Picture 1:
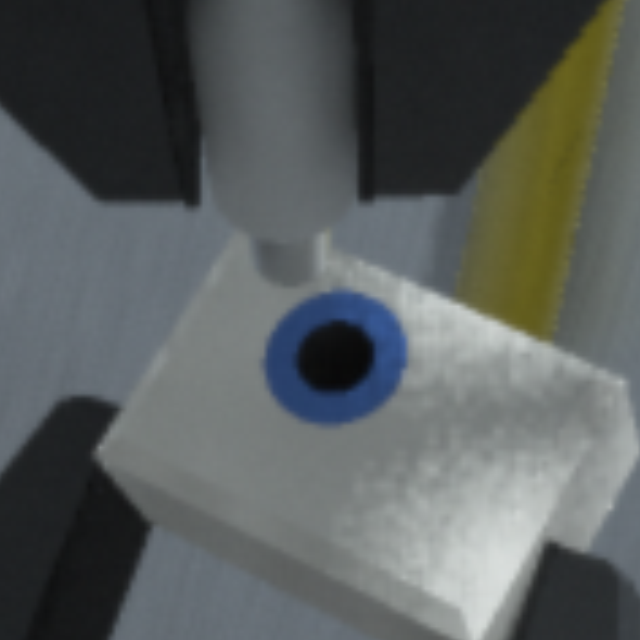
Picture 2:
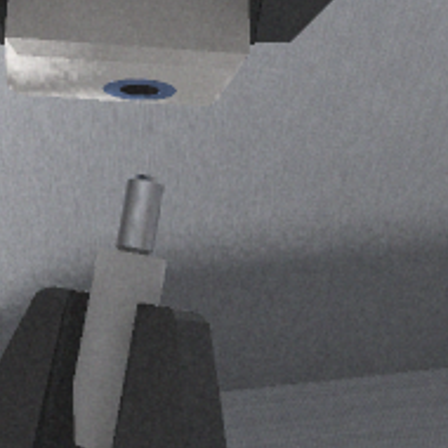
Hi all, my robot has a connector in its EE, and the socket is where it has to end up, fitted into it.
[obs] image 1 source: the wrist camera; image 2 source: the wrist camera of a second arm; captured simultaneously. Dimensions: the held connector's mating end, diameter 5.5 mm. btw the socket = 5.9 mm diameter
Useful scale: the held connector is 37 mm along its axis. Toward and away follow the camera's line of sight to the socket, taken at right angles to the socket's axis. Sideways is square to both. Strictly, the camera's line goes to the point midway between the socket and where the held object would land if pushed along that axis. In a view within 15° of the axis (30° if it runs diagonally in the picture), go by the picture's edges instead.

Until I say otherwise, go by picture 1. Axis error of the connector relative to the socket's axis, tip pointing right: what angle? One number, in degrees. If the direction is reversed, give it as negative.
-10

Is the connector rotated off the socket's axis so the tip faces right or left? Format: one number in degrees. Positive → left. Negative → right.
10

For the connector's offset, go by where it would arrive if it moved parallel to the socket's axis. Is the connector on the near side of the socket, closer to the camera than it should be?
No

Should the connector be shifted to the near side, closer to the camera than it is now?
Yes
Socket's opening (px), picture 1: [335, 357]
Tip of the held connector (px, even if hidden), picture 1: [291, 256]
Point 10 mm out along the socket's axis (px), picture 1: [307, 299]
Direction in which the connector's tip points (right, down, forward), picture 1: [-0.01, 0.48, 0.88]
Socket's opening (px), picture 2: [139, 89]
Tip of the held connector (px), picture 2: [146, 176]
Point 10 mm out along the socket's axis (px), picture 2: [137, 157]
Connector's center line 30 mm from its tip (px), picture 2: [107, 393]
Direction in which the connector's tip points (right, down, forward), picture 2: [0.17, -0.96, 0.22]
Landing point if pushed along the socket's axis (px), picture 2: [149, 93]
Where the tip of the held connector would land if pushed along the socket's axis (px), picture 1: [327, 330]

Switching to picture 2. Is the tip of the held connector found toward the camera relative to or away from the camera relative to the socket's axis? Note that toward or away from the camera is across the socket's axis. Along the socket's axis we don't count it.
Away
